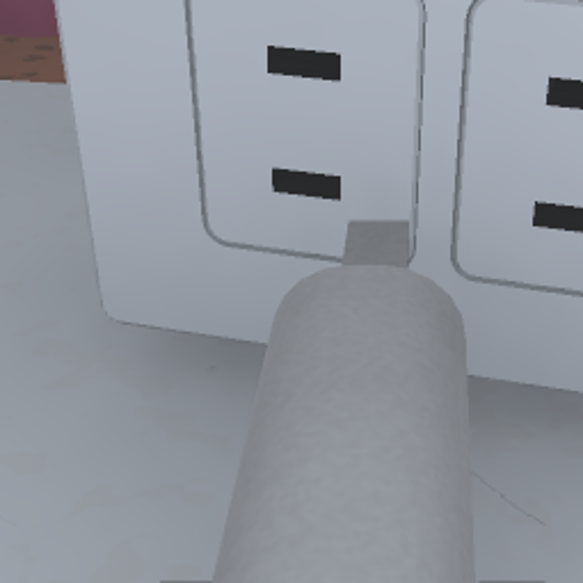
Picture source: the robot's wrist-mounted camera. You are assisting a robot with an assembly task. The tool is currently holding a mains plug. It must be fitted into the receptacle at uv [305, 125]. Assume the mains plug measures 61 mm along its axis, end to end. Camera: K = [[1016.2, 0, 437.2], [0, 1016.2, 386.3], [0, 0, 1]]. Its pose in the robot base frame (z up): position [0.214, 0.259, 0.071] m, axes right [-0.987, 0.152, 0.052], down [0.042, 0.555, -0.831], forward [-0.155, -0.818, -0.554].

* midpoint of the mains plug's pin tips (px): (381, 277)
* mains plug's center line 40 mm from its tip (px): (358, 547)
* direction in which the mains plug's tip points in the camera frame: [0.00, -0.60, 0.80]
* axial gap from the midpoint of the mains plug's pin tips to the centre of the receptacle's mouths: 2.0 mm
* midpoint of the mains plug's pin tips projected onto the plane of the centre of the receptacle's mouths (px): (385, 269)

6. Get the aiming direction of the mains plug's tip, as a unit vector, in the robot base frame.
[-0.15, -0.99, 0.06]

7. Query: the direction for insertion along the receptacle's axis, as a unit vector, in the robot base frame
[-0.35, -0.94, 0.00]

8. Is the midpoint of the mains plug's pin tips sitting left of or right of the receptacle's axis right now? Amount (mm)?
right, 8.1 mm

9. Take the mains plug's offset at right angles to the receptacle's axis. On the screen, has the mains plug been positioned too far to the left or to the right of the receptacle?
It has been positioned too far to the right.

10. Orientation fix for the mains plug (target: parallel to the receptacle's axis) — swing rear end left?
yes

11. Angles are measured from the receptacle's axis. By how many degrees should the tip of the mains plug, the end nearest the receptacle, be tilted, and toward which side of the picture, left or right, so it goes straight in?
11° to the right

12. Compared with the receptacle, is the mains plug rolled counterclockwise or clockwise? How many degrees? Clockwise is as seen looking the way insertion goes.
counterclockwise, 3°

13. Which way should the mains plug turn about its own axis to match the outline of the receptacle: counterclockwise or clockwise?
clockwise

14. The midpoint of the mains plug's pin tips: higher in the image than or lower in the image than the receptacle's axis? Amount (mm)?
lower, 15.6 mm

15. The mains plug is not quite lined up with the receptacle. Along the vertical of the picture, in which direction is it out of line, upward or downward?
Downward

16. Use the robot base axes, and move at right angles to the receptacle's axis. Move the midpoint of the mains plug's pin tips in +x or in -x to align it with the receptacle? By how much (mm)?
+x, 8.4 mm

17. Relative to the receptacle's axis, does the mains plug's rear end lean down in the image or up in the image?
down

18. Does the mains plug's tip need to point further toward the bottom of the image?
Yes
